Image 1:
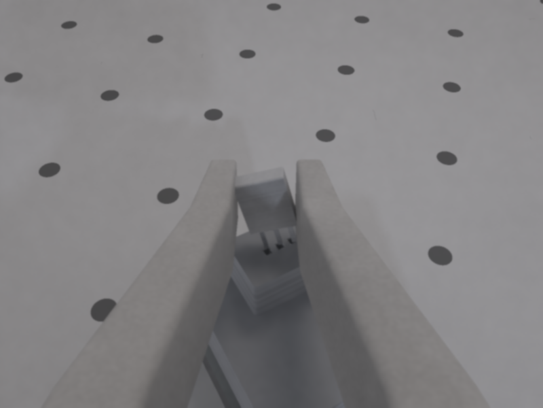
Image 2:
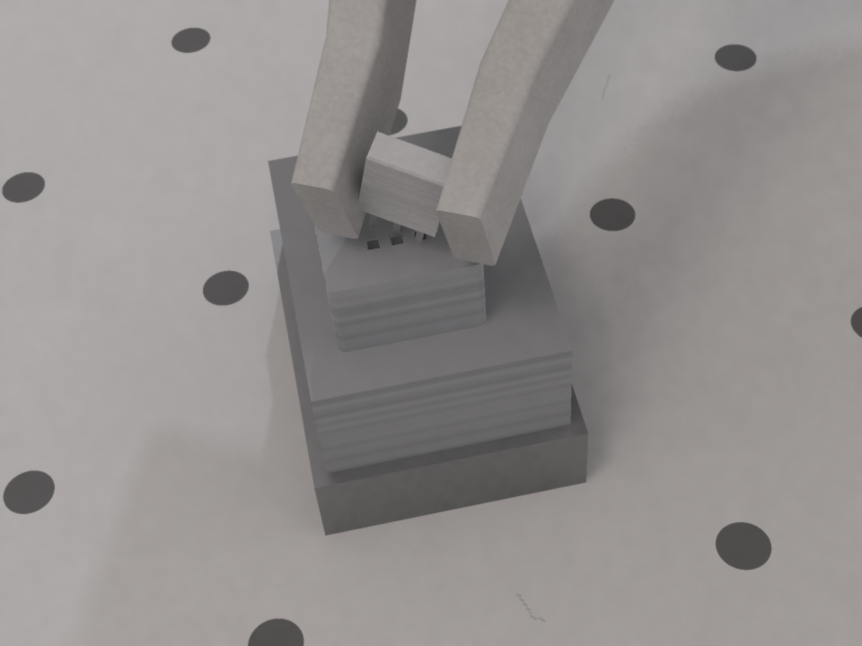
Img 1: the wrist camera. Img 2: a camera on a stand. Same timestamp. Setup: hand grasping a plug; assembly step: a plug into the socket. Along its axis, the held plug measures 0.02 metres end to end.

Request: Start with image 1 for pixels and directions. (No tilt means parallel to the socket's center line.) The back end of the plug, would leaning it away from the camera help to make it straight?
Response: No

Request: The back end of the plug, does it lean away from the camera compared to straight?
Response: Yes

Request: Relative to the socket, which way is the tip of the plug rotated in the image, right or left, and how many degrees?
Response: Right, 15.8 degrees

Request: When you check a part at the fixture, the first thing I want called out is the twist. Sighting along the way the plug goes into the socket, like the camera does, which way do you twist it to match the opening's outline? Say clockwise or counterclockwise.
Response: counterclockwise
